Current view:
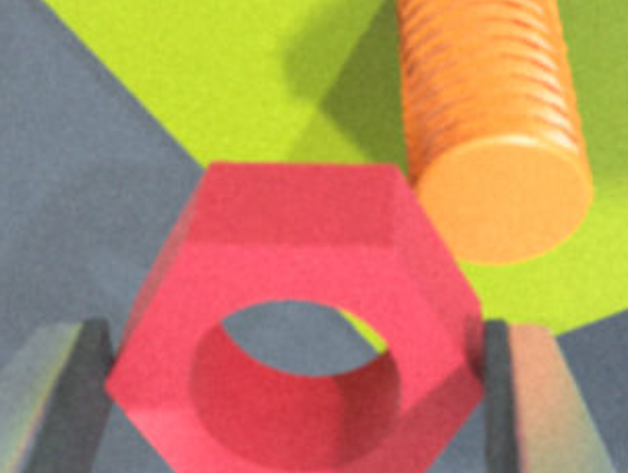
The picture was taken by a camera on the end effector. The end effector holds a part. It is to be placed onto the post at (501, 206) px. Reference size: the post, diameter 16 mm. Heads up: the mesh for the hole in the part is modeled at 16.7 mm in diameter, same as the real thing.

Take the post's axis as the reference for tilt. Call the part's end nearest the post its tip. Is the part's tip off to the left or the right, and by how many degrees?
The right, 3°

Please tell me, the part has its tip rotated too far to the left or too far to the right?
Too far to the right.

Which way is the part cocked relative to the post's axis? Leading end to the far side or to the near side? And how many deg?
Far side, 17 deg

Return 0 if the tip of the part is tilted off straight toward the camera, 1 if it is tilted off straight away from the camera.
1

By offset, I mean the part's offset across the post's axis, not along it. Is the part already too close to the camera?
No

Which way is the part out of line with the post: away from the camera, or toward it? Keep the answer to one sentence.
It is out of line away from the camera.
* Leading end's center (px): (309, 297)
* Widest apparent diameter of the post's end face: 168 px
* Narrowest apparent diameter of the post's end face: 119 px
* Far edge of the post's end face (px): (500, 264)
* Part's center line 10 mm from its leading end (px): (299, 363)
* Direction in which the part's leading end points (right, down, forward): [0.00, -0.59, 0.81]
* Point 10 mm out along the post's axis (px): (513, 294)
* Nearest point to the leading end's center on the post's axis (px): (507, 252)
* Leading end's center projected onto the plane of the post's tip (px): (309, 252)
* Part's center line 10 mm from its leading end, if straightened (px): (310, 389)
